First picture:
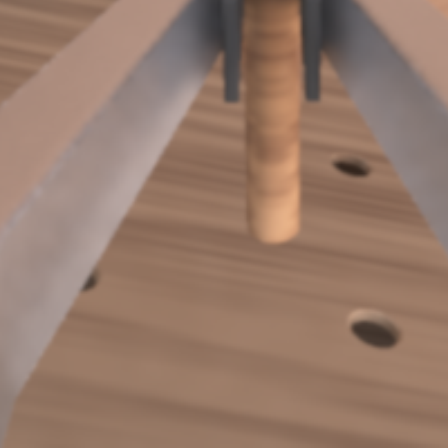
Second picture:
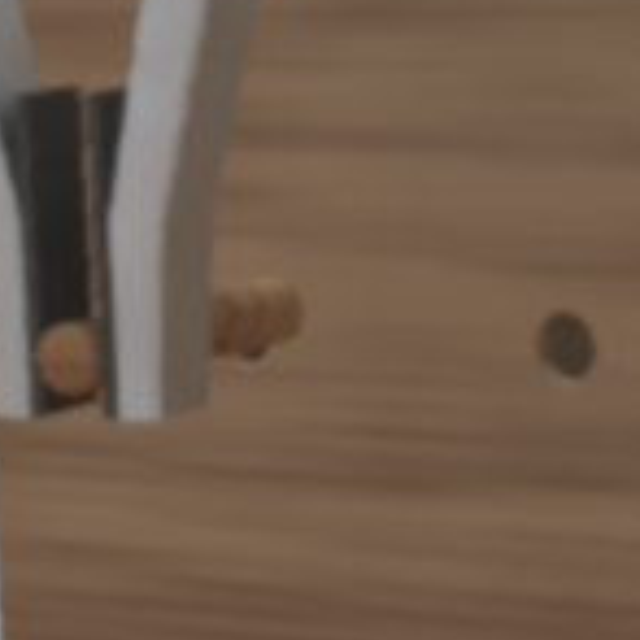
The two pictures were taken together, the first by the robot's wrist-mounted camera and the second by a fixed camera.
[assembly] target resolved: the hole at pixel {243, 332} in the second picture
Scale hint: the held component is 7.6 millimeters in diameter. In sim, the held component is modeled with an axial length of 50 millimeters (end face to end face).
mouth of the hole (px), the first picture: [375, 328]
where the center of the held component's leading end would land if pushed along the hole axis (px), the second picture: [373, 291]
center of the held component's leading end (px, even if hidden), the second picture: [276, 310]
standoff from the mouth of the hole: 18 mm
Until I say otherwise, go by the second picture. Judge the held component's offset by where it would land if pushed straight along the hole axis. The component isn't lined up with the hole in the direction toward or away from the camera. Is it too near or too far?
Too near
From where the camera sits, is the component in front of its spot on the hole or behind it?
in front
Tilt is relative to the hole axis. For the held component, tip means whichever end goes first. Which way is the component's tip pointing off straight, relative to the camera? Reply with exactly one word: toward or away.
away
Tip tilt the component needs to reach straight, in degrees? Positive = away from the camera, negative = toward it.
-13°
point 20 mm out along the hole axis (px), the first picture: [408, 219]
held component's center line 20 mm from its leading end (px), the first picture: [272, 106]
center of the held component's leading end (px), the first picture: [273, 229]
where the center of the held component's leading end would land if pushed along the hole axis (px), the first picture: [246, 329]
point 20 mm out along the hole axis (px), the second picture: [133, 353]
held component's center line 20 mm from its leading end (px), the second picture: [195, 329]
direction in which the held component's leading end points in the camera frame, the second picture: [0.58, -0.04, 0.81]
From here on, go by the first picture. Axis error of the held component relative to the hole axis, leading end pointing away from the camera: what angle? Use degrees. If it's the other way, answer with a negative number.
4
